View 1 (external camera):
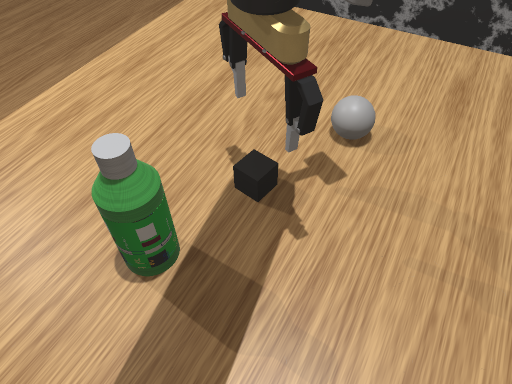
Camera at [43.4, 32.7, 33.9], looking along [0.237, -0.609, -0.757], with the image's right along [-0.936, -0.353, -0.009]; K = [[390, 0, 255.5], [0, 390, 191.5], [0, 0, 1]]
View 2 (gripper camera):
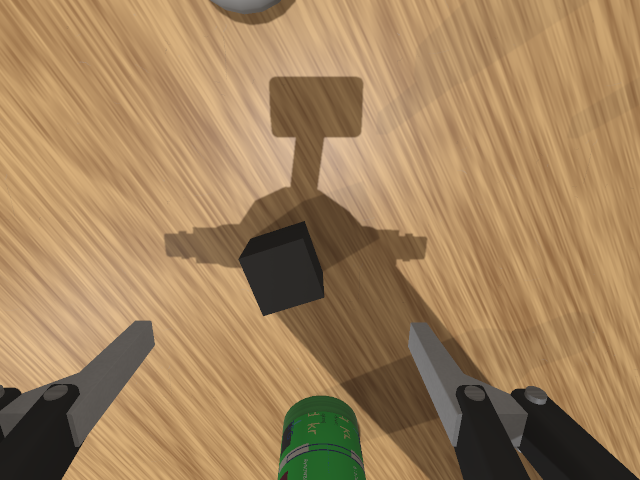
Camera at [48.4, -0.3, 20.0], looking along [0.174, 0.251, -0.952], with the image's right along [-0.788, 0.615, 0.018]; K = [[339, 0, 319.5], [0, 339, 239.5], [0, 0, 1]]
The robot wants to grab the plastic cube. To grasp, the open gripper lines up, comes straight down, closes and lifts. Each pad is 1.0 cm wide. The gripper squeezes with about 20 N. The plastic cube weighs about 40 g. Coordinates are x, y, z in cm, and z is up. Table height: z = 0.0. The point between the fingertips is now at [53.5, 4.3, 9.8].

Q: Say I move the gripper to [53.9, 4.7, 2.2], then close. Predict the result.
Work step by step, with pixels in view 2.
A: Open fingertips: [214, 266] and [372, 268]
Their height above the table: 2.2 cm
Way in: clear.
The fingers overlap it by 1.3 cm from their tips.
Width at the pads: 3.9 cm
Once gripped, the pads press on it about 15° from head-on.
Weight: about 40 g
Center of mass: [284, 266], 0.1 cm horizontally from the middle of where it's gripped
The pads can hold that.
Answer: It's held firmly, and lifts cleanly.
